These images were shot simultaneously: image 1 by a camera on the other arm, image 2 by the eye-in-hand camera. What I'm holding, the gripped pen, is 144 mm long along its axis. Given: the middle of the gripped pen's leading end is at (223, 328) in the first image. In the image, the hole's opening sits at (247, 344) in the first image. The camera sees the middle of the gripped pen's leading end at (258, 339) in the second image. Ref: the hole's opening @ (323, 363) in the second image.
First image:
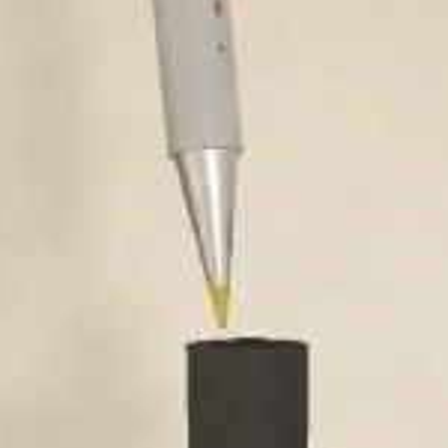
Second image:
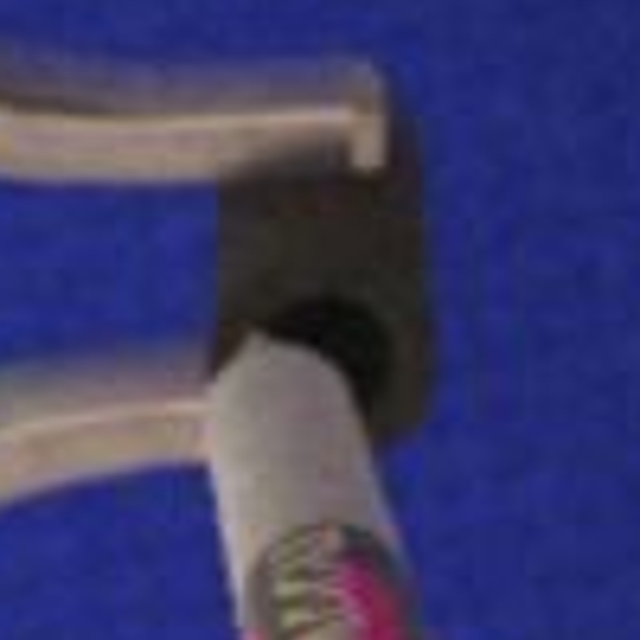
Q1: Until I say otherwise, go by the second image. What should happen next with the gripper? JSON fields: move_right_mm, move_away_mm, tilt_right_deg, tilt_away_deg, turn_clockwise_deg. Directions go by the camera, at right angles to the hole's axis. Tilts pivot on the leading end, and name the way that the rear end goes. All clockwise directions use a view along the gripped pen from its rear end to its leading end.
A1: {"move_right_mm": 4.8, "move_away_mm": 2.6, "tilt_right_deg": -4, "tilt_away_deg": 5, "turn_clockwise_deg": 0}
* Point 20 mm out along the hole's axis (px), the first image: (245, 195)
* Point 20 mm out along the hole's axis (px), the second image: (324, 459)
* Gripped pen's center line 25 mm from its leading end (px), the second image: (280, 427)
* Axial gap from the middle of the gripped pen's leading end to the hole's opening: 2.7 mm
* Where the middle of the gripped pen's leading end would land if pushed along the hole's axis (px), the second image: (258, 328)
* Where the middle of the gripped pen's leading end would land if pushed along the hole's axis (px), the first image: (223, 348)
